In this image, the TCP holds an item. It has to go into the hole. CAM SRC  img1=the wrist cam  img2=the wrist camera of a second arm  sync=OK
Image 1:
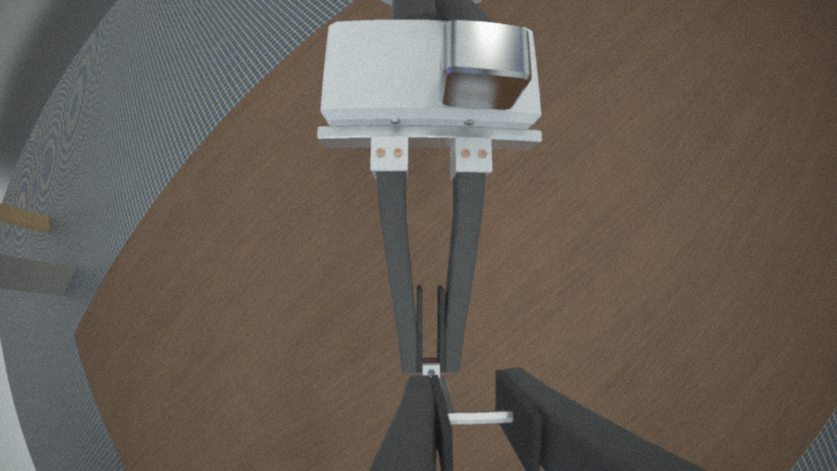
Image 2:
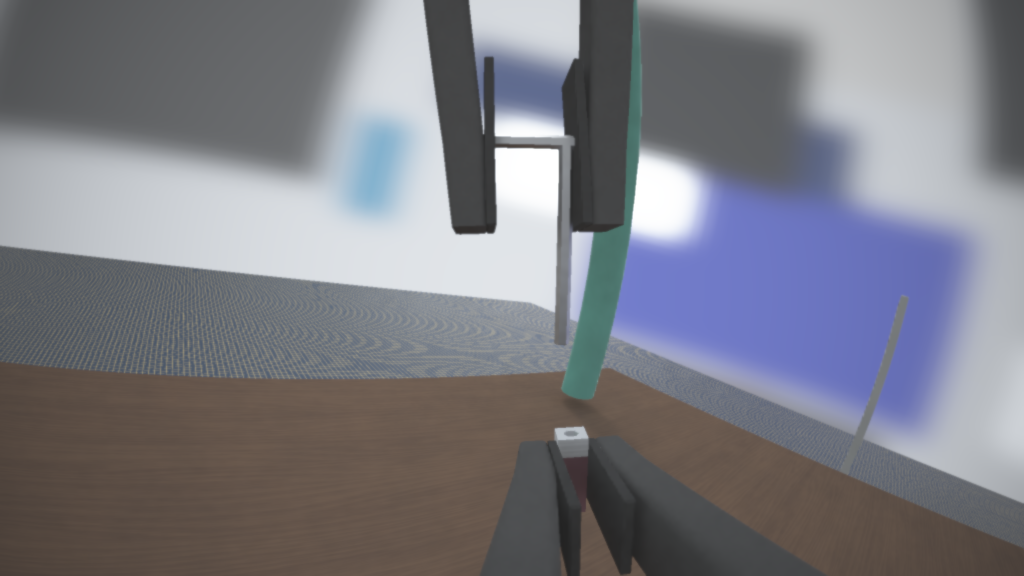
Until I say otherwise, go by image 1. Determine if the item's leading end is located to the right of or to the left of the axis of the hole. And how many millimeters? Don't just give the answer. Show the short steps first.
Tip at (442, 379), hole at (431, 372)
Gap along the axis ≈ 25.6 mm
Pushed straight in, it lands at (437, 368)
Its miss has a component of 6.2 px to the right
Scale that way ≈ 2.1 px/mm
Offset = 6.2 / 2.1 = 3.0 mm
Final answer: right, 3.0 mm

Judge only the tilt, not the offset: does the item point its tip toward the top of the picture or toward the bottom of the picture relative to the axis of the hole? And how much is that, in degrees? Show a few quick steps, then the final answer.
Tip at (442, 379)
50 mm back along its center line: (451, 418)
If it were straight, that would be at (458, 418)
The difference has a component of 0.4 px toward the bottom of the picture
At about 3.31 px/mm, that's 0.4 / 3.31 = 0.1 mm
Its rear end leans asin(0.1 / 50) = 0° that way
Final answer: 0 degrees

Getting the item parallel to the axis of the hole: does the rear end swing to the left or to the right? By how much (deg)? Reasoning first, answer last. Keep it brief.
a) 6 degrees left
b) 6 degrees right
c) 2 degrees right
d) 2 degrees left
Tip at (442, 379)
50 mm back along its center line: (451, 418)
If it were straight, that would be at (458, 418)
The difference has a component of 7.2 px to the left
At about 3.61 px/mm, that's 7.2 / 3.61 = 2.0 mm
Its rear end leans asin(2.0 / 50) = 2° that way, so its tip points to the right
Final answer: c

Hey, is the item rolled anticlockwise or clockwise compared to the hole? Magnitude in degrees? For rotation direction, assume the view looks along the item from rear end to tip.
Can't tell exactly from this view: probably between 15 degrees clockwise and 17 degrees anticlockwise. I'd look again from closer, or from another side.
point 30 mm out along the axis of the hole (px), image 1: (436, 387)
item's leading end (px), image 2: (561, 343)
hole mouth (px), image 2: (571, 433)
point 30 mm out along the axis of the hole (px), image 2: (571, 324)
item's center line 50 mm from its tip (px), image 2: (565, 139)
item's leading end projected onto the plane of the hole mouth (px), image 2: (561, 437)
